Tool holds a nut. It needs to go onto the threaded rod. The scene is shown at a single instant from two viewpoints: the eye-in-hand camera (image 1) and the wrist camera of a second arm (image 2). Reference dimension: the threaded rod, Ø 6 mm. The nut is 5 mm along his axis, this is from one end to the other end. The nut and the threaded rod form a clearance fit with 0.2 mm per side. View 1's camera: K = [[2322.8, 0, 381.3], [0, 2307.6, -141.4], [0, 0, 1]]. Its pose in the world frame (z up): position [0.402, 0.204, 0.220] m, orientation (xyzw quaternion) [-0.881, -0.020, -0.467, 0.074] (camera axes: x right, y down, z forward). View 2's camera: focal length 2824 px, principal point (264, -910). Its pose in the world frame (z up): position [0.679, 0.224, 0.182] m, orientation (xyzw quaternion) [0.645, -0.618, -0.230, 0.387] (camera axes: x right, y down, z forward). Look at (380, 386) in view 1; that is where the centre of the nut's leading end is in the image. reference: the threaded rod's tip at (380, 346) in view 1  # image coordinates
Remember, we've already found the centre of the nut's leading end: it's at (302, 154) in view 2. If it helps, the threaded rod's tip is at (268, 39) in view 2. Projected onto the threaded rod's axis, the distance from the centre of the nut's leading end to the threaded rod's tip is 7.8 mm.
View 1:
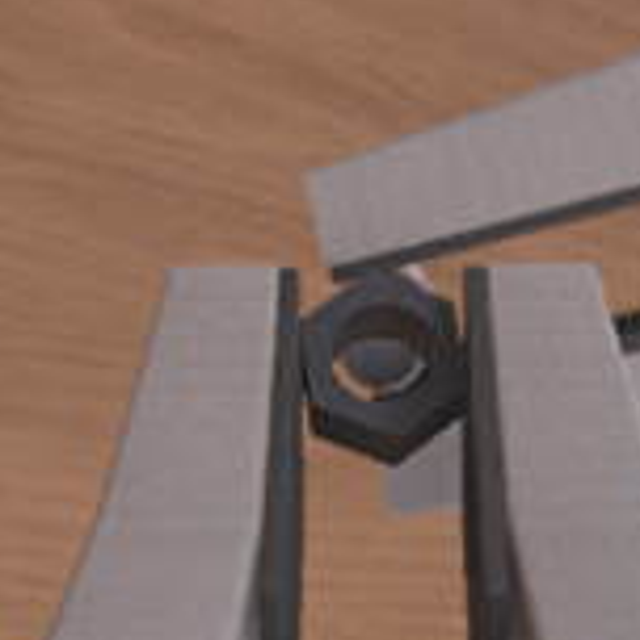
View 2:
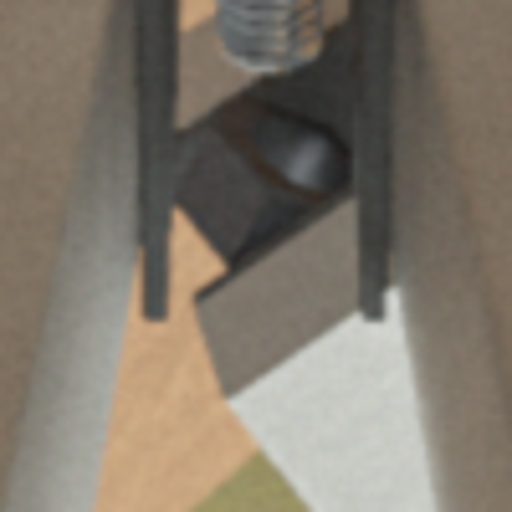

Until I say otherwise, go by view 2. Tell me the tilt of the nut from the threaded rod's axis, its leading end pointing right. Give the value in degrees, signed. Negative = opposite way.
26.8

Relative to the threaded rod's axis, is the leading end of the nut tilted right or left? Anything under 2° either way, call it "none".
Right

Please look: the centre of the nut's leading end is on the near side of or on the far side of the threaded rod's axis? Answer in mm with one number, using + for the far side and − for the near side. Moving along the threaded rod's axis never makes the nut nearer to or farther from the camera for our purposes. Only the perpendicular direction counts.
0.5

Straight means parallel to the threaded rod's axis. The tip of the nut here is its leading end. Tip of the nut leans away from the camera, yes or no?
Yes

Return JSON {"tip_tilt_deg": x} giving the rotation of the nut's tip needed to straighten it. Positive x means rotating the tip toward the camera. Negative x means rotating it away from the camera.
{"tip_tilt_deg": 10.9}

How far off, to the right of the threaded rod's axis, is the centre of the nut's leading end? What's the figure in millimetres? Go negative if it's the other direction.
1.8

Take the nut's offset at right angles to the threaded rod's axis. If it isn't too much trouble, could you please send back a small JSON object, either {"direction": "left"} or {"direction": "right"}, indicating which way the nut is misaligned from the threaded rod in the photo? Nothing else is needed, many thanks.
{"direction": "right"}
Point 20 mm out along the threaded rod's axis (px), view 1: (380, 373)
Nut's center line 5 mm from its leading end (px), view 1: (384, 352)
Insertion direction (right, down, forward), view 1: [0.00, 0.13, 0.99]
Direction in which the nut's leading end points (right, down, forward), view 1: [-0.05, 0.59, 0.80]
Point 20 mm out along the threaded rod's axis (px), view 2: (272, 344)
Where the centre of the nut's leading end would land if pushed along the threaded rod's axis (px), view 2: (301, 33)
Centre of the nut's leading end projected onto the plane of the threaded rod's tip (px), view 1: (380, 375)
